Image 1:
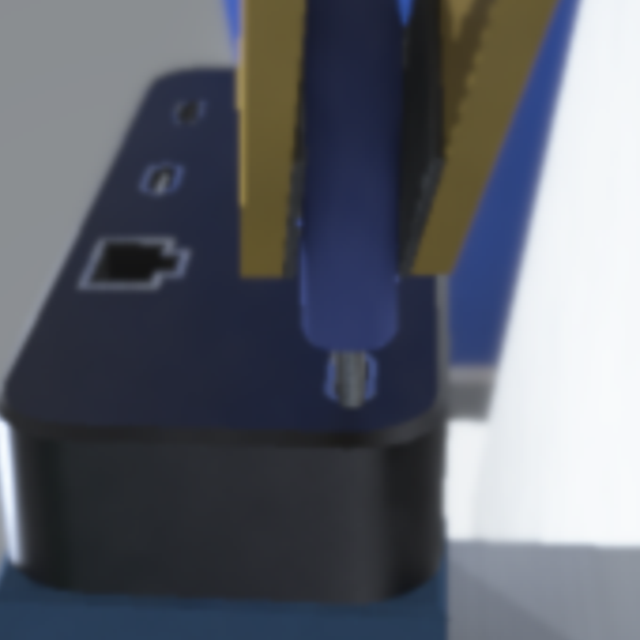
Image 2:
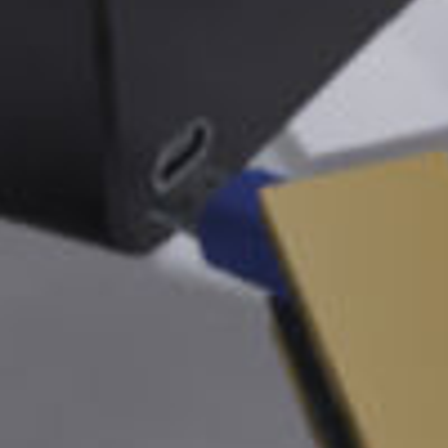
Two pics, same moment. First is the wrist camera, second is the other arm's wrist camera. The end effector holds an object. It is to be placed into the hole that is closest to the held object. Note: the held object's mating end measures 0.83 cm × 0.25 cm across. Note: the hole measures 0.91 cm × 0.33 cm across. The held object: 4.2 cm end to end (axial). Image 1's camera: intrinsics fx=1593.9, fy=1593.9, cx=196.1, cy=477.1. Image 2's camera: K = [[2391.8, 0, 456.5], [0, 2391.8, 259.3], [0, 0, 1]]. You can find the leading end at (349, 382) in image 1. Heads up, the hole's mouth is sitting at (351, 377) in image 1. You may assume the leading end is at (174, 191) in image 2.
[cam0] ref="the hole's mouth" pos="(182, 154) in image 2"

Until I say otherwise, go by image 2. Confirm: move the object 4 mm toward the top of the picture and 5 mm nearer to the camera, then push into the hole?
No. That move goes the wrong way. Swing the object's tail end 6° toward the top of the picture and 8° further from the camera, pivoting on its leading end. Roll it 6° clockwise, as seen from its tail end. Move the object 4 mm toward the top of the picture and 5 mm further from the camera. Then slide it straight in.
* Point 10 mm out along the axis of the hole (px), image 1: (352, 283)
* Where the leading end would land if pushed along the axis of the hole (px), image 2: (150, 185)
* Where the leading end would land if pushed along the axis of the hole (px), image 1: (348, 407)
